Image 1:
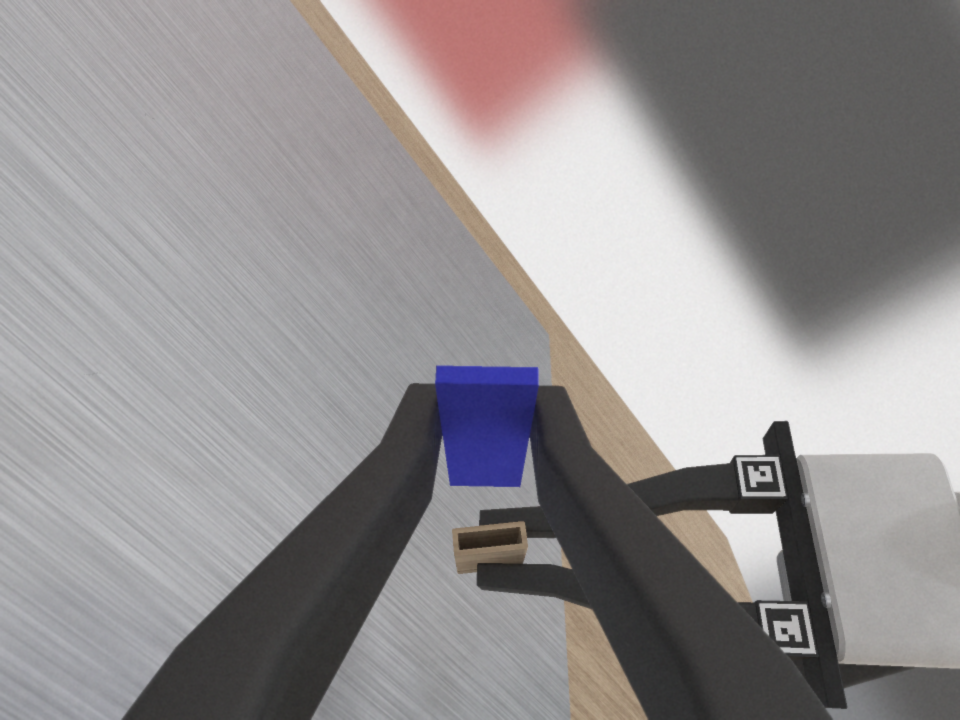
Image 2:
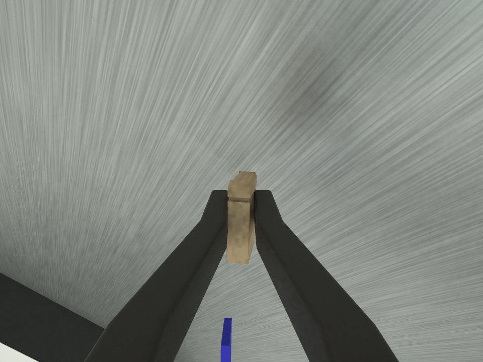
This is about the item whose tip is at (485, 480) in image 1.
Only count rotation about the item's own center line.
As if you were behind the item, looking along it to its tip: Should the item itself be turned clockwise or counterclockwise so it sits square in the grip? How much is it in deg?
0°

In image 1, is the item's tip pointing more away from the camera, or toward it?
away
